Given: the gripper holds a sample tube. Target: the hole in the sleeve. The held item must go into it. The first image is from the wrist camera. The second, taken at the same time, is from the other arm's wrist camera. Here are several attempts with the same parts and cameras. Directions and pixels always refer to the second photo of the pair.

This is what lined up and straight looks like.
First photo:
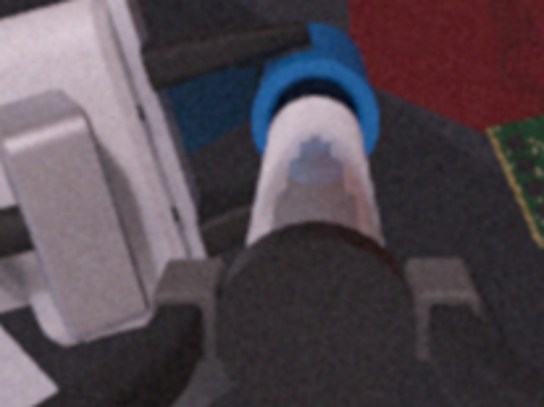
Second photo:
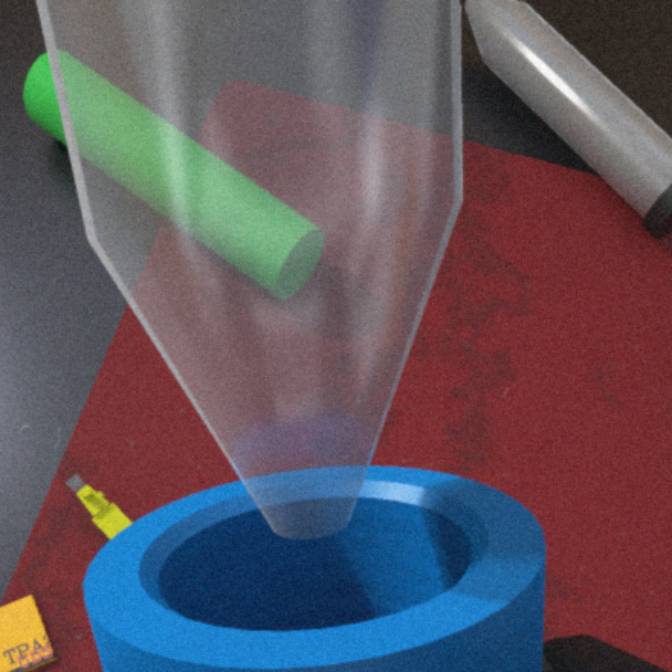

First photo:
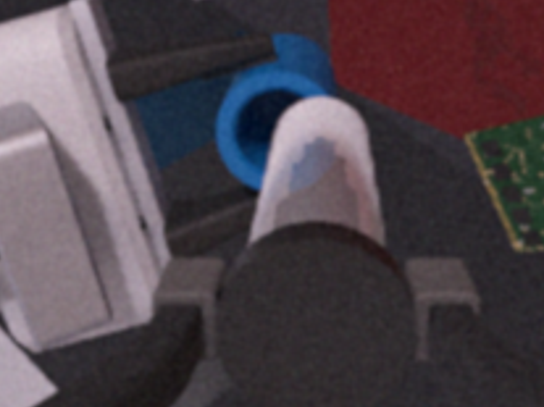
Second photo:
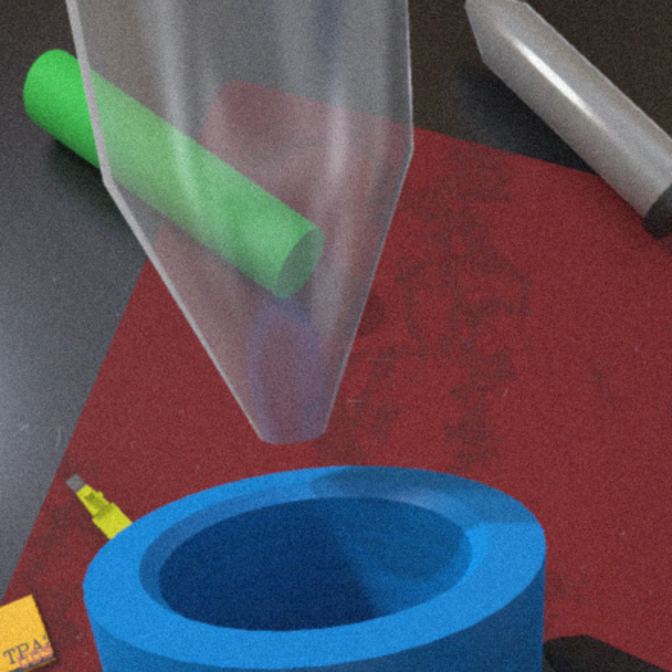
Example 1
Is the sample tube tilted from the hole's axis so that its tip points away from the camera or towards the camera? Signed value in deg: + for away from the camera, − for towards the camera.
1

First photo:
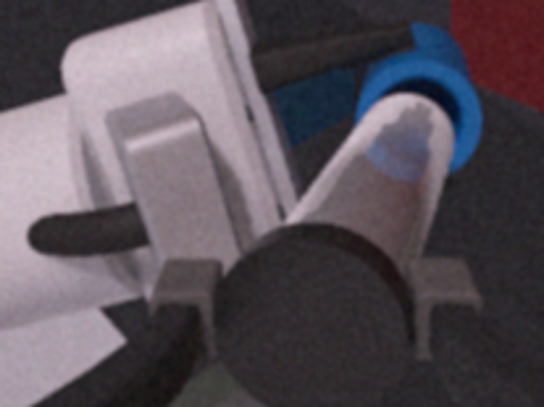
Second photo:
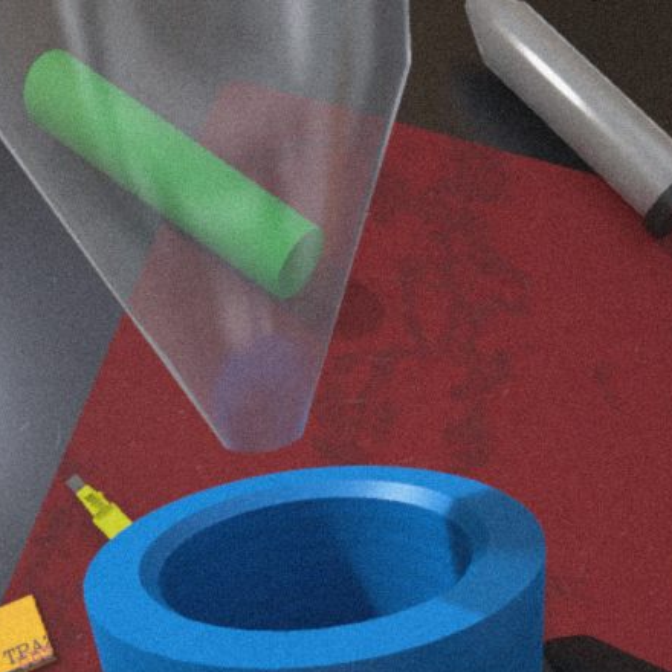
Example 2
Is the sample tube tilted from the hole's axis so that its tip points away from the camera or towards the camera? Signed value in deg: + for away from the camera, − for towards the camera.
7

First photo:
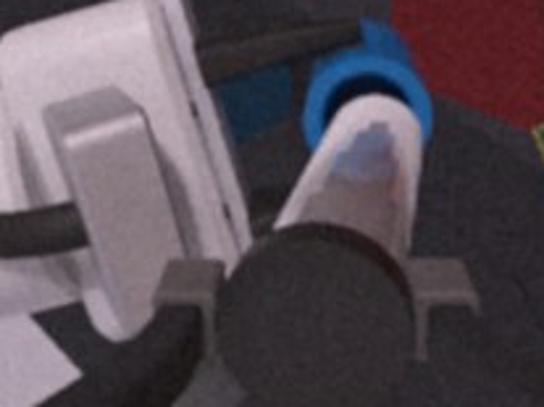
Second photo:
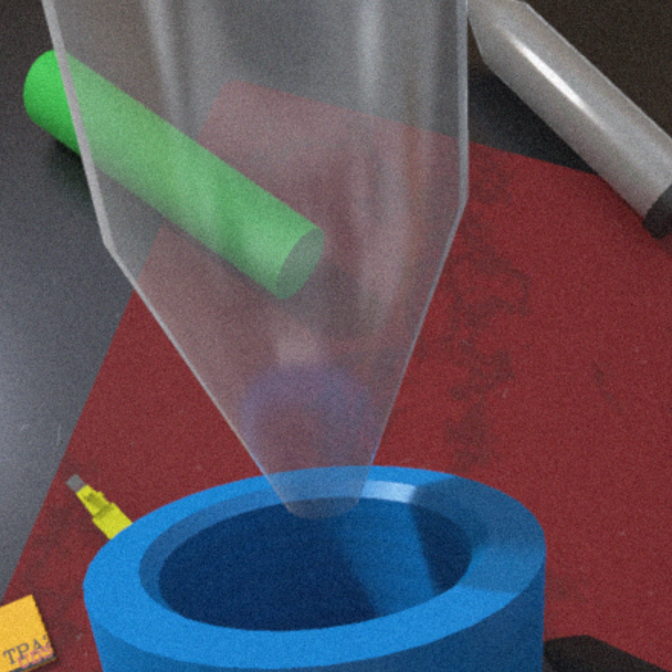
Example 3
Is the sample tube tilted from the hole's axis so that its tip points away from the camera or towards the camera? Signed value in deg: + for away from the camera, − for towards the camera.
7
